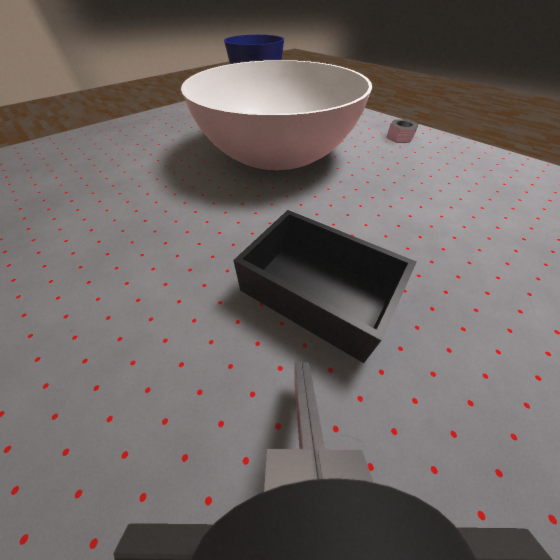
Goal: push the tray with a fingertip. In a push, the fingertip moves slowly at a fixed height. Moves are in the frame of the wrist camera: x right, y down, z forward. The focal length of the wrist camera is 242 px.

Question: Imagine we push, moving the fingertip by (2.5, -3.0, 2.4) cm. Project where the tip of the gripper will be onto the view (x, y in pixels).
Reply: (339, 308)

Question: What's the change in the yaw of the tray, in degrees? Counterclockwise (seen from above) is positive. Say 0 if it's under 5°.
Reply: 16

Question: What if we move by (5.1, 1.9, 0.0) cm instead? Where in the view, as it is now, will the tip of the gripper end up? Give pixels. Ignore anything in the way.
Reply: (400, 408)

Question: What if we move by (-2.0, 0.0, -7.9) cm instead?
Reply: (232, 528)

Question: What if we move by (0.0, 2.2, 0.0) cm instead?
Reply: (301, 413)
